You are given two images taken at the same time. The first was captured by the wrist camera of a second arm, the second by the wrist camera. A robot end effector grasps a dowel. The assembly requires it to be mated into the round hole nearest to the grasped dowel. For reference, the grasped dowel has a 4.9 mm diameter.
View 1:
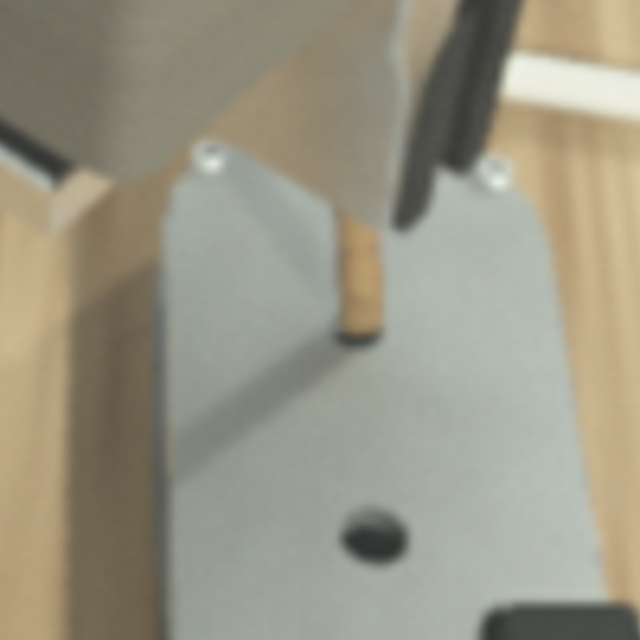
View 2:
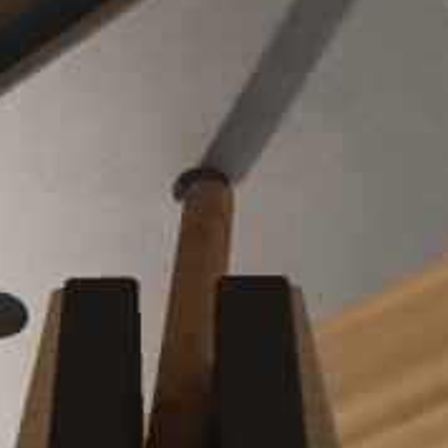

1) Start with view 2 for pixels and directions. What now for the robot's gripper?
Swing the dowel's rear end 5.2° to the right and 7.7° further from the camera, pivoting on its tip. Shift the dowel 0.6 mm to the left. Then slide it straight in.
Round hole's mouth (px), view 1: (356, 329)
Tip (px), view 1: (361, 317)
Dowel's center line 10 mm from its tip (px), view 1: (359, 255)
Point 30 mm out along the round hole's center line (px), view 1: (397, 137)
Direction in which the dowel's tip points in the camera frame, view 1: [0.12, 0.71, 0.69]
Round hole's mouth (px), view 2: (203, 190)
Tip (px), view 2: (209, 200)
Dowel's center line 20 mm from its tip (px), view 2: (192, 338)
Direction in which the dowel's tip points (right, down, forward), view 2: [0.05, -0.46, 0.89]
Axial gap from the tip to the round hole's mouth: 1.6 mm
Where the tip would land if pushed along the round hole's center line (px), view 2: (208, 189)
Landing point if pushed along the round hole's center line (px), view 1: (359, 326)
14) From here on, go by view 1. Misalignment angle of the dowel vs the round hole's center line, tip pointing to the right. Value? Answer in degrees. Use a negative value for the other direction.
9.1
